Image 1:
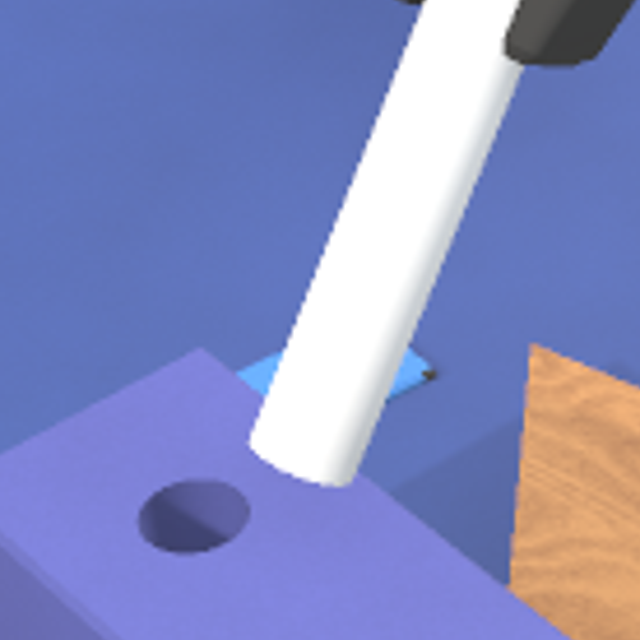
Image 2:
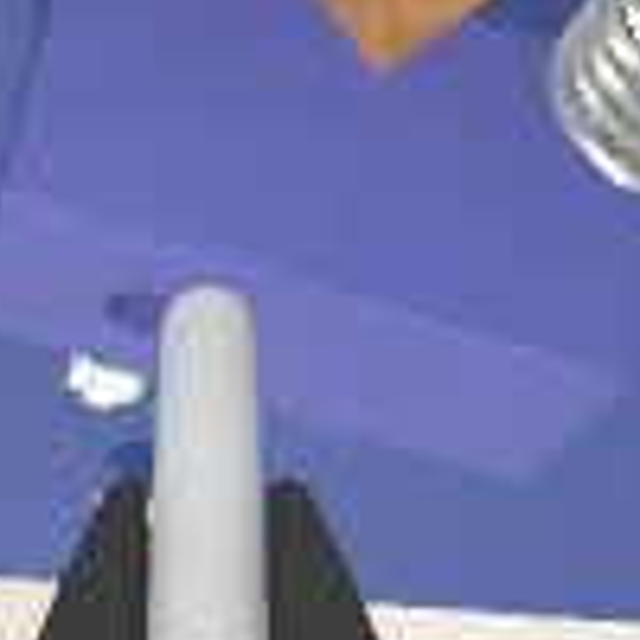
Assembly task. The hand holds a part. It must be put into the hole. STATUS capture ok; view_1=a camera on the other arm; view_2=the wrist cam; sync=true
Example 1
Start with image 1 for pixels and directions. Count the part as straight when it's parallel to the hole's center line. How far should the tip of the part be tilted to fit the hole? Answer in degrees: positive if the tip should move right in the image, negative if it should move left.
+29°
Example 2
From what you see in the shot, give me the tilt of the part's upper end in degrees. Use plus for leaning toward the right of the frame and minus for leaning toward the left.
29°
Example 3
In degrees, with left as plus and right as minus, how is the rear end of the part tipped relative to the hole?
-29°
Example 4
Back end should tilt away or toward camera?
toward
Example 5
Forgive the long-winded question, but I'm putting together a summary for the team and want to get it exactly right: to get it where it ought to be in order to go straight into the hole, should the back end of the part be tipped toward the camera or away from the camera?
Toward
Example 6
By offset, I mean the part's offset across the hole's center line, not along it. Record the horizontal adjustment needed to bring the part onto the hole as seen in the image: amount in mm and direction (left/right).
11 mm left
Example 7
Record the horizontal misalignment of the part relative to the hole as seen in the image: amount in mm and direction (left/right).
11 mm right
